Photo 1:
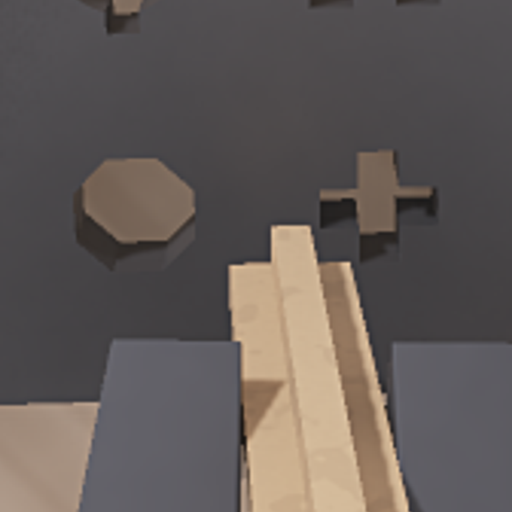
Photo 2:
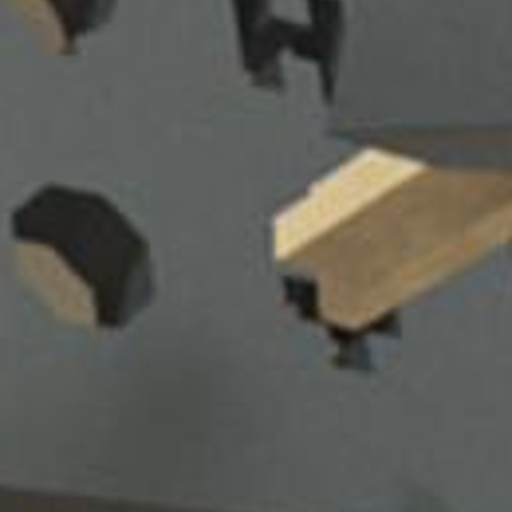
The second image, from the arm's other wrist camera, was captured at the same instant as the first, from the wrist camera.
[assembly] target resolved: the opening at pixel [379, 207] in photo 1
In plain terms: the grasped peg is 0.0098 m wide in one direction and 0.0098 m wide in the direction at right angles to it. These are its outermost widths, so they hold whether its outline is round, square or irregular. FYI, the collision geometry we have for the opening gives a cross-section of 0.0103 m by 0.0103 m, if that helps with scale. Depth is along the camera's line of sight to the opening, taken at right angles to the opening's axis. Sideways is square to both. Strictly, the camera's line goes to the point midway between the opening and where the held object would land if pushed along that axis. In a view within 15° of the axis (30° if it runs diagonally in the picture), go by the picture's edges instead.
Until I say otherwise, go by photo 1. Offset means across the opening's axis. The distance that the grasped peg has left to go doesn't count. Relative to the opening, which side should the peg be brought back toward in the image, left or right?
Right
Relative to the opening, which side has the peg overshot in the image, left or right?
Left
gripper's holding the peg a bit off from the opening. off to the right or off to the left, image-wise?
to the left
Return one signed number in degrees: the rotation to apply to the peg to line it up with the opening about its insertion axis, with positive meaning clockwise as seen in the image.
-3
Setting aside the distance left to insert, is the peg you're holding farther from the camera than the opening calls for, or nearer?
Farther
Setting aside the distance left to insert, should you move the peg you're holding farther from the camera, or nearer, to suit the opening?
Nearer
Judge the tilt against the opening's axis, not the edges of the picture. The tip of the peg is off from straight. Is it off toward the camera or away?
toward
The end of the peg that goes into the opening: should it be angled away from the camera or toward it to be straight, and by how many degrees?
Away from the camera, 5°
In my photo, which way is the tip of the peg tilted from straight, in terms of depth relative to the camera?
Toward the camera
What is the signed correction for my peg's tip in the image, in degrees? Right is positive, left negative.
3°
